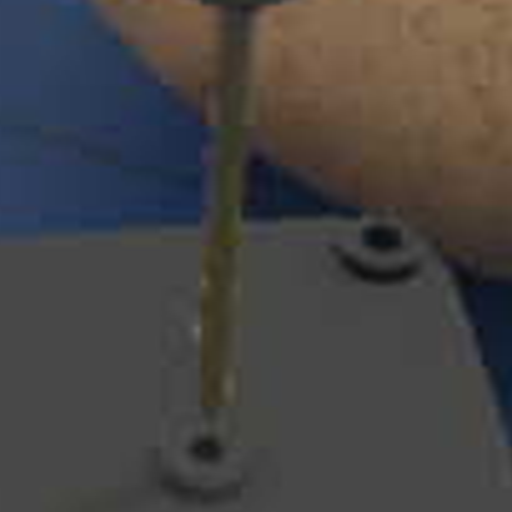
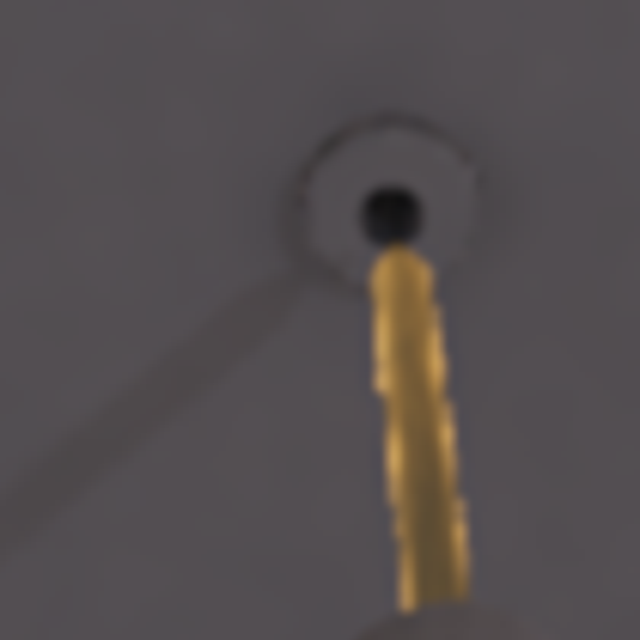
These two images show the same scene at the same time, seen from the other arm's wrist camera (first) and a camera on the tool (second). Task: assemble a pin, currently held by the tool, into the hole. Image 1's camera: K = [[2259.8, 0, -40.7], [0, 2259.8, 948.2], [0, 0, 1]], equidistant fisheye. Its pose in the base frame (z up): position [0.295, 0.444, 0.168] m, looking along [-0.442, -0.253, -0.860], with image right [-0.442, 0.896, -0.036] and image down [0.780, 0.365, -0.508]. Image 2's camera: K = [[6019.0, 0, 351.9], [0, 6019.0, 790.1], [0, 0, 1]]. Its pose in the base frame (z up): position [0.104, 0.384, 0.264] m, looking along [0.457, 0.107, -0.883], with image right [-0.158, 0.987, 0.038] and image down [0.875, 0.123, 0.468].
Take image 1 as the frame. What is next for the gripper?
It's lined up and straight, so guide it straight in.

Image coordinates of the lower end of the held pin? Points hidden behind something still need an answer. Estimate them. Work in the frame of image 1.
(209, 424)

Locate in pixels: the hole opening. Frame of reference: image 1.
(206, 449)

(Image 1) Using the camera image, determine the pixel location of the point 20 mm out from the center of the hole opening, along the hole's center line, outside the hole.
(220, 240)

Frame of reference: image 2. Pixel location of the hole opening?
(391, 217)

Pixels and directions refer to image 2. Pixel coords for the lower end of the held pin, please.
(397, 246)

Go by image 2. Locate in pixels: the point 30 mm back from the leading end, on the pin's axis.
(437, 594)

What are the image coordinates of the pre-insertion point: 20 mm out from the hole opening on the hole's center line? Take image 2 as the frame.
(416, 434)

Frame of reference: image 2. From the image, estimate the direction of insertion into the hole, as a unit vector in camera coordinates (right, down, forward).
[-0.04, -0.47, 0.88]

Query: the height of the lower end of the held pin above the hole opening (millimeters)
3 mm

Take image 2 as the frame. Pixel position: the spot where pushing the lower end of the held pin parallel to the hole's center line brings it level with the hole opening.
(394, 219)

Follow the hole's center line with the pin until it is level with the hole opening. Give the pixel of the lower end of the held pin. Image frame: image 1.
(207, 450)
